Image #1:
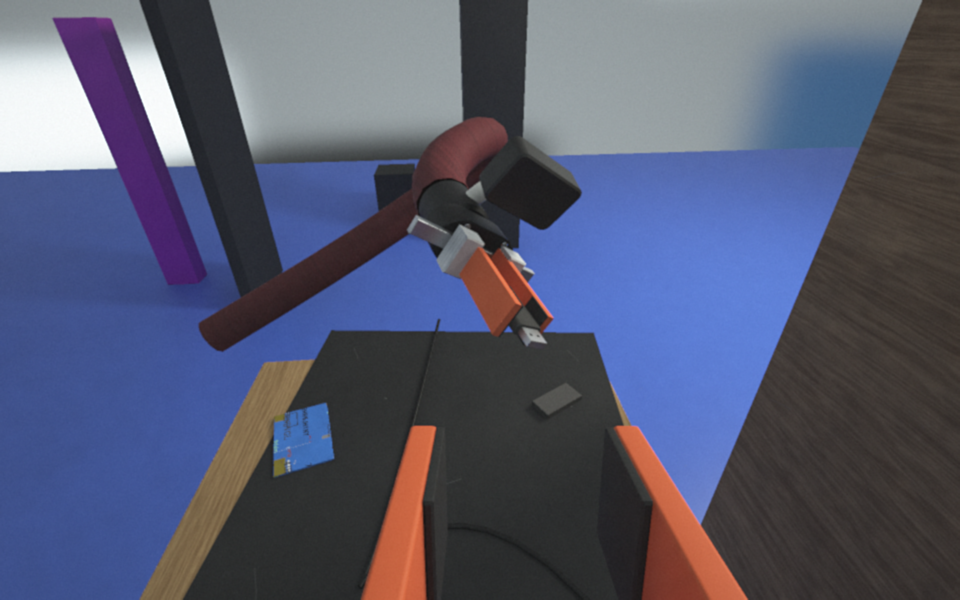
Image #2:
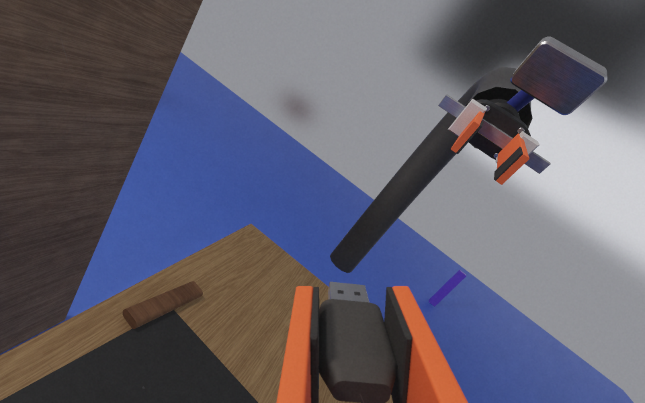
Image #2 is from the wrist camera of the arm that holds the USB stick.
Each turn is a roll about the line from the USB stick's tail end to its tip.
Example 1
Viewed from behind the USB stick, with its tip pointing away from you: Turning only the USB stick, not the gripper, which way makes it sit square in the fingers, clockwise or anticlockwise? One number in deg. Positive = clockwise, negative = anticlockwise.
-7
